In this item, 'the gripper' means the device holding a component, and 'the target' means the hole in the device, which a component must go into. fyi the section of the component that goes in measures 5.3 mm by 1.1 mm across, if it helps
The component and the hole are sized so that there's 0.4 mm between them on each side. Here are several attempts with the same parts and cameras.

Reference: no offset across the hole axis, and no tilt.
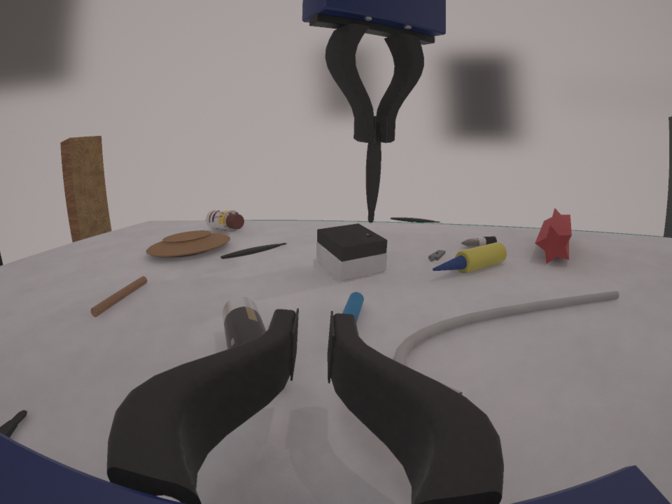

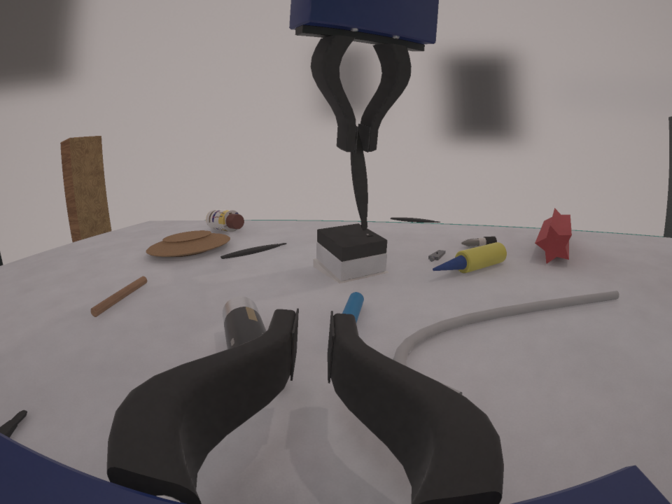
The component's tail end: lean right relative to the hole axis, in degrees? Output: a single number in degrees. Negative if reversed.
-8

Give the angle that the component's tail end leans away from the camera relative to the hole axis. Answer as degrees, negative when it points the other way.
+4
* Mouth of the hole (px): [370, 236]
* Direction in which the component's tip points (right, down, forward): [0.11, 0.95, 0.30]
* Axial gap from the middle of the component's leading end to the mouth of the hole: 4.9 mm

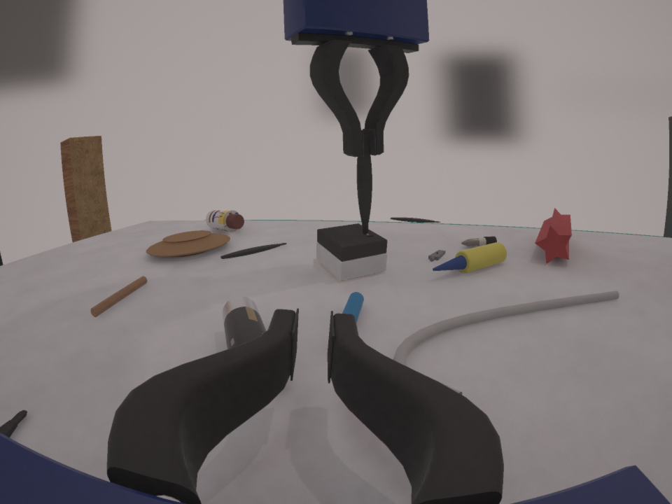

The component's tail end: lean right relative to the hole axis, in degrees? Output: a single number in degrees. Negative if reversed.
-3
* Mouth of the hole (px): [370, 236]
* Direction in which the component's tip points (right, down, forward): [0.04, 0.92, 0.39]
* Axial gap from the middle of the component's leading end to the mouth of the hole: 1.0 mm

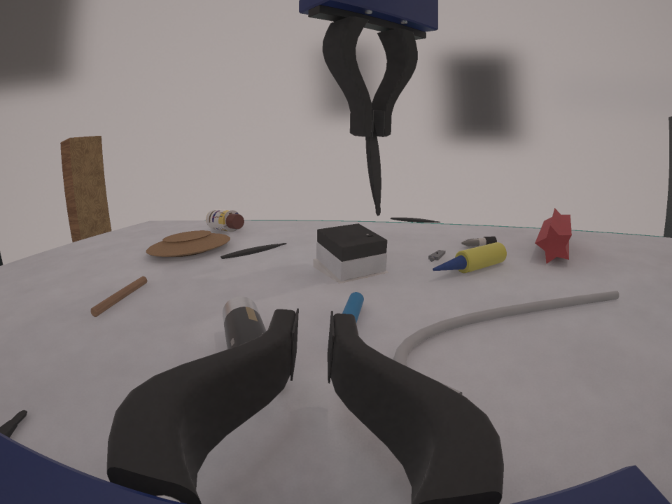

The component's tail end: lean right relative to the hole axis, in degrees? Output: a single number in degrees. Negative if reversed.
-8

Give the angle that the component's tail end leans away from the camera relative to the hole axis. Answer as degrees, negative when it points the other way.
-5
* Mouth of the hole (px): [370, 236]
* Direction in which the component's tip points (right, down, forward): [0.13, 0.89, 0.44]
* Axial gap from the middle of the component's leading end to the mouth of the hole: 16.7 mm

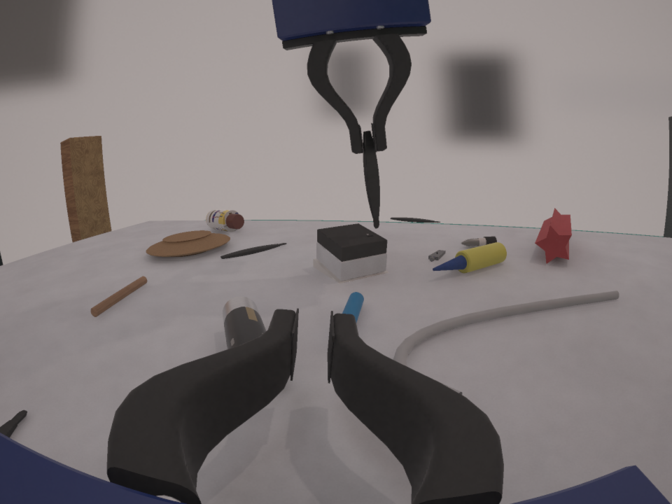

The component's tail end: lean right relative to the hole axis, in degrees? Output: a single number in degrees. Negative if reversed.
-8

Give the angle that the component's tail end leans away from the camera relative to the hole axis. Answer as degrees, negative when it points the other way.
-6
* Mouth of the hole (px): [370, 236]
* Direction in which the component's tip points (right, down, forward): [0.13, 0.88, 0.46]
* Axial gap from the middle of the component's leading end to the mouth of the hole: 5.6 mm

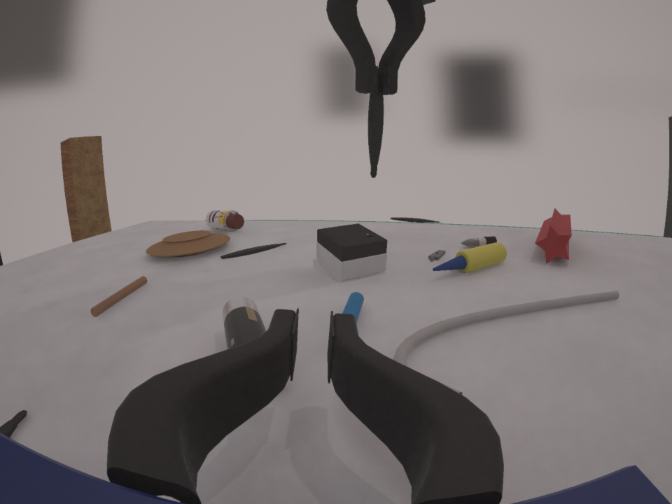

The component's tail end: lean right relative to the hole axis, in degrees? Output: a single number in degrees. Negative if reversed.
0

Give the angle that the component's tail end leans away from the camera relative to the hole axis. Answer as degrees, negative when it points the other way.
0
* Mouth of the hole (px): [370, 236]
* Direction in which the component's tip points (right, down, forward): [-0.02, 0.92, 0.39]
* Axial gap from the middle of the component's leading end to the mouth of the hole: 48.4 mm

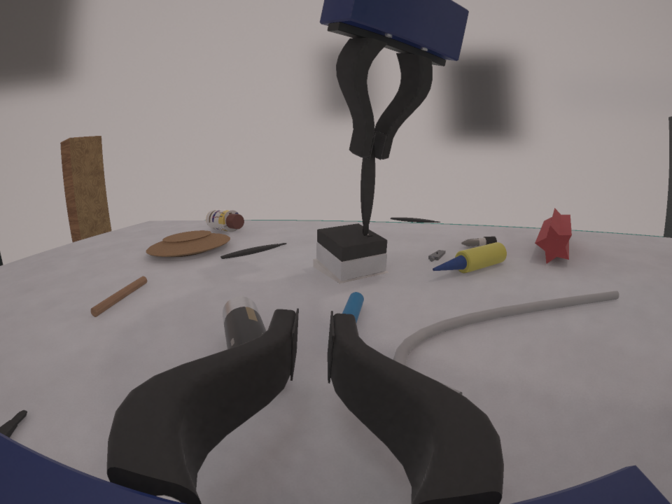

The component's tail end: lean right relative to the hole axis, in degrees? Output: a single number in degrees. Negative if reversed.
0

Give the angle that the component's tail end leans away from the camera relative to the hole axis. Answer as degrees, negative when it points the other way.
0
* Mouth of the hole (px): [370, 236]
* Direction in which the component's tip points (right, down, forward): [-0.02, 0.92, 0.39]
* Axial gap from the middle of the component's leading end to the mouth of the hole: 0.1 mm

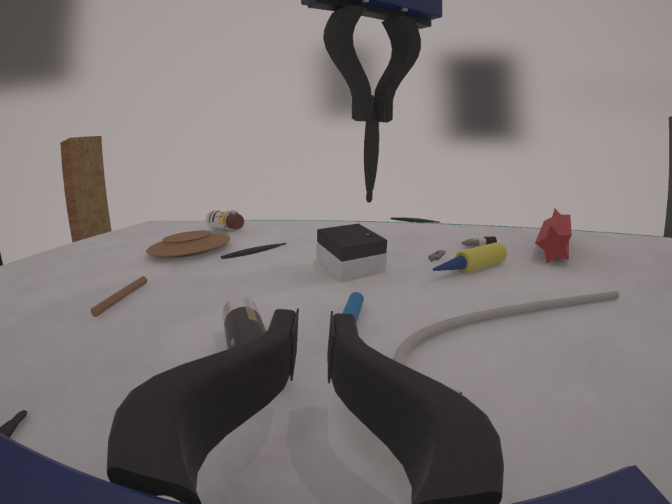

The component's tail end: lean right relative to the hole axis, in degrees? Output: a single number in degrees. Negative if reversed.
0

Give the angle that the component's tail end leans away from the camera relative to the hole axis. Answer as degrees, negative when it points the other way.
0
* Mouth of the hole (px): [370, 236]
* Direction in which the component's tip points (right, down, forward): [-0.02, 0.92, 0.39]
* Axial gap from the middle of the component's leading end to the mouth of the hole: 27.0 mm
